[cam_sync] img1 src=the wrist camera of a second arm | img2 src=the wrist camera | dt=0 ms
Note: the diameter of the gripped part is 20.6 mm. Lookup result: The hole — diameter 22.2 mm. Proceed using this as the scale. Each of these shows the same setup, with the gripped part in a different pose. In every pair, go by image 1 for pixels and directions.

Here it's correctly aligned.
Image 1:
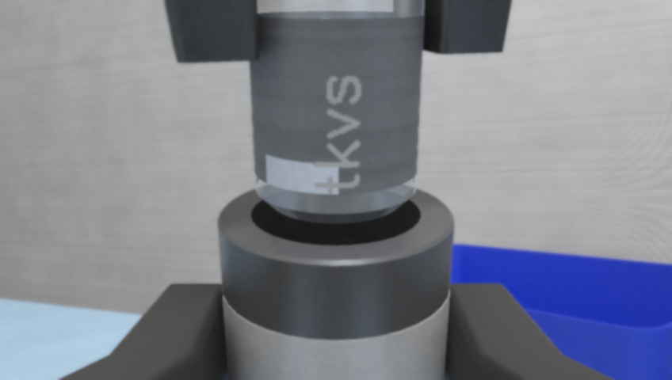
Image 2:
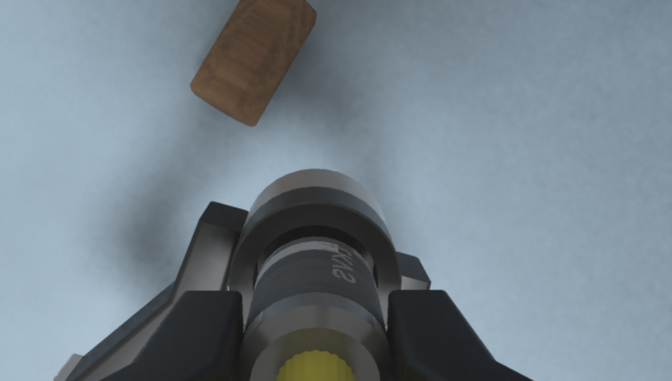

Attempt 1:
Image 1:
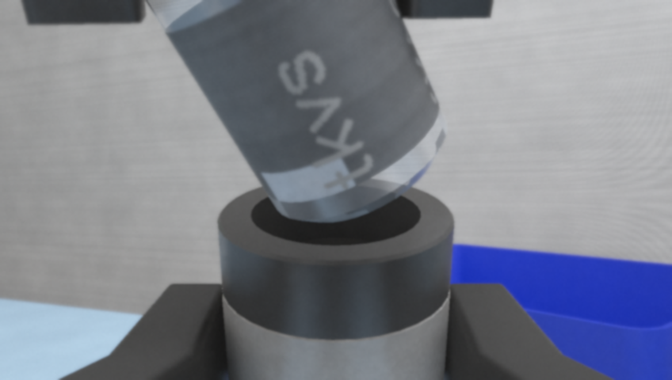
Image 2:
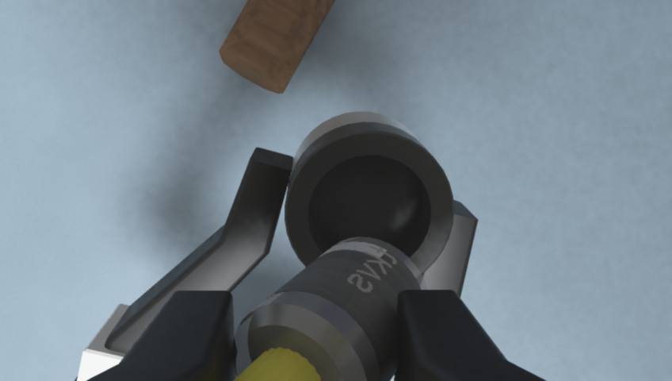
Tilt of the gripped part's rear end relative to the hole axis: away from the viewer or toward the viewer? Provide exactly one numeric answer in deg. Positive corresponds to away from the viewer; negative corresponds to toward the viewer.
-11
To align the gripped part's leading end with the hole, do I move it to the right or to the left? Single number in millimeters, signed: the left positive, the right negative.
3.5
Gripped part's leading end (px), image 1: [365, 173]
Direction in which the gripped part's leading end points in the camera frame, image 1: [0.44, 0.78, 0.44]
